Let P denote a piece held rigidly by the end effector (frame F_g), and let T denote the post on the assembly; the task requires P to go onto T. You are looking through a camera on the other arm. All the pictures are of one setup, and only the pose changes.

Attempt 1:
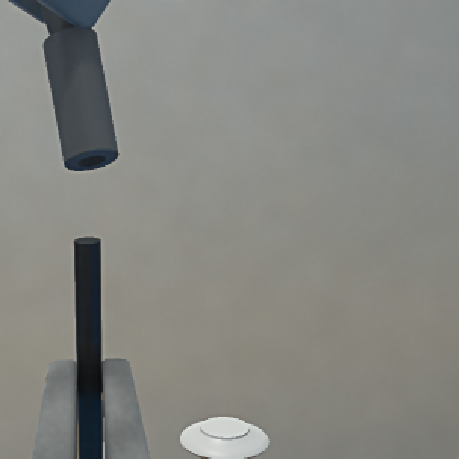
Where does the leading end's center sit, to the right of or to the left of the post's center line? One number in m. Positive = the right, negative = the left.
0.001
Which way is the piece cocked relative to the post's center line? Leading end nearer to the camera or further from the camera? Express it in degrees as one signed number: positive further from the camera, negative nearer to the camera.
-29
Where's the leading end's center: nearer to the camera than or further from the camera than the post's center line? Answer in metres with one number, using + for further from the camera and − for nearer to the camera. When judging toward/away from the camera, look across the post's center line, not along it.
0.000
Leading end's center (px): (91, 161)

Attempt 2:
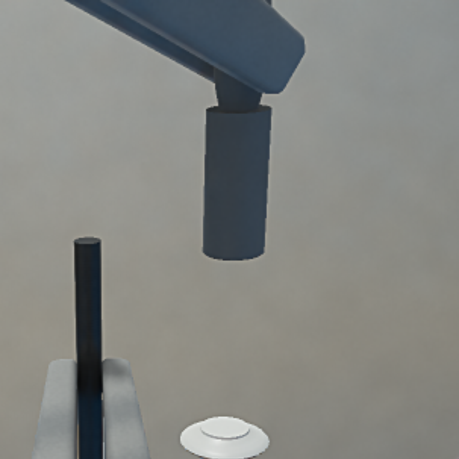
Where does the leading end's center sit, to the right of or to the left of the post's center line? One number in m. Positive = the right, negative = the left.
0.027
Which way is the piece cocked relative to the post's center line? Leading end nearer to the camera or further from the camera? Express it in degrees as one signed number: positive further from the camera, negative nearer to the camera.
1
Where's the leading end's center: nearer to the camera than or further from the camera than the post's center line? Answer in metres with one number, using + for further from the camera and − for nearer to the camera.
-0.021
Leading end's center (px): (233, 252)

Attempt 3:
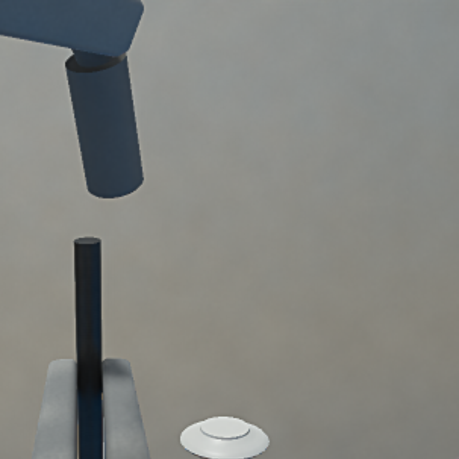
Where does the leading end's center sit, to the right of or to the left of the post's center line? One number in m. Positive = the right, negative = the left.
0.006
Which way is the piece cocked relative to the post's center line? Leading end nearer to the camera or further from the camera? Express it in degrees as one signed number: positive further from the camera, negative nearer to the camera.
18
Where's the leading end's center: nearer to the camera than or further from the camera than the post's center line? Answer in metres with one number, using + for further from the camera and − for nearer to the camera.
-0.006
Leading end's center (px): (115, 184)

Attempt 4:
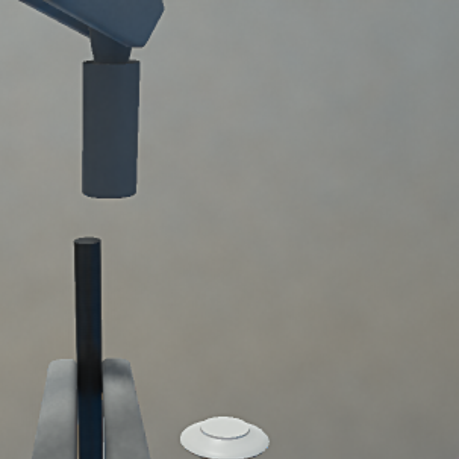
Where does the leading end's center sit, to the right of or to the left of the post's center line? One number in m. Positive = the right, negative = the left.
0.004
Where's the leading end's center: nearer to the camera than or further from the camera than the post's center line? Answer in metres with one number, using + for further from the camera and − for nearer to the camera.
0.002
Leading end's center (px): (109, 193)

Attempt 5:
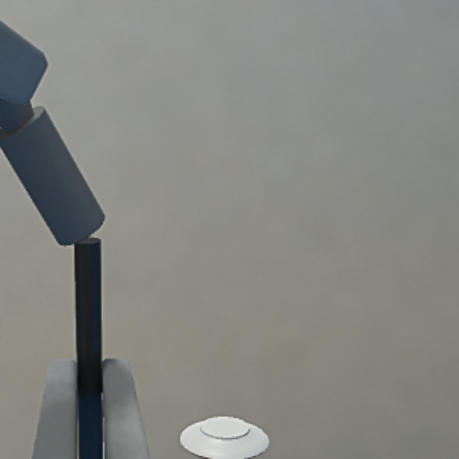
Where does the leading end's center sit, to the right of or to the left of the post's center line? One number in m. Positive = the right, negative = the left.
-0.001
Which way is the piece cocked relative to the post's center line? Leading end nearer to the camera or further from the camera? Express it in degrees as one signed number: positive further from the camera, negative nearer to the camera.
10
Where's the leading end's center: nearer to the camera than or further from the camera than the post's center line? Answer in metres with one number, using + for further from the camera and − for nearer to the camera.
-0.002
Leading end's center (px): (81, 230)

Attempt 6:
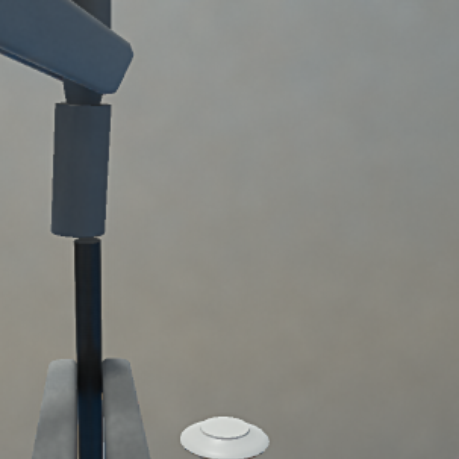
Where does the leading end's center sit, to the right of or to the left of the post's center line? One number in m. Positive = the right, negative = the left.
-0.002
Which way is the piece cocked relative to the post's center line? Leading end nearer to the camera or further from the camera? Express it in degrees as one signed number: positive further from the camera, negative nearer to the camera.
-4
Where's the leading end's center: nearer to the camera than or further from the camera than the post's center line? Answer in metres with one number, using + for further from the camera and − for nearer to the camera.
-0.001
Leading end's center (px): (77, 233)

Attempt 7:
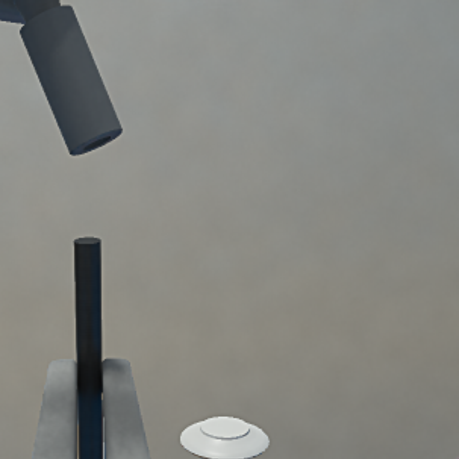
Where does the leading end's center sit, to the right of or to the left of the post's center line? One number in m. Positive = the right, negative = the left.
0.002
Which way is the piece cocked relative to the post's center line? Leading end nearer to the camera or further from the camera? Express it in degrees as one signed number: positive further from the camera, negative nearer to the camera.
-20
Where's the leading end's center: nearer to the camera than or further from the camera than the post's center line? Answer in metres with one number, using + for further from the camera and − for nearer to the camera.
-0.005
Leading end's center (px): (96, 143)

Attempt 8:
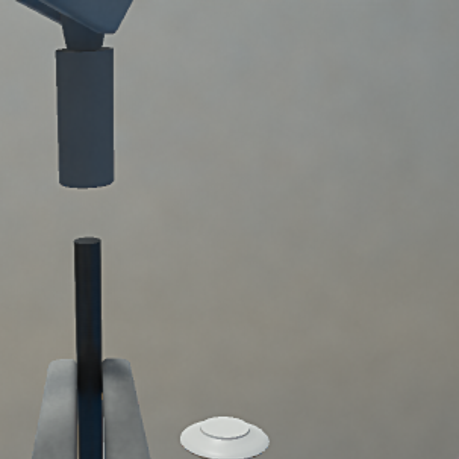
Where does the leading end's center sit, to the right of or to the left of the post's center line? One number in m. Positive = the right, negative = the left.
0.000
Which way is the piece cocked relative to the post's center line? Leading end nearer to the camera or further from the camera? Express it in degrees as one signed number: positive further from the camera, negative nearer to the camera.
0
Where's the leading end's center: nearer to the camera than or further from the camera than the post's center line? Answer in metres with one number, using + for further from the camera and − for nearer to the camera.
0.000
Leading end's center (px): (86, 182)
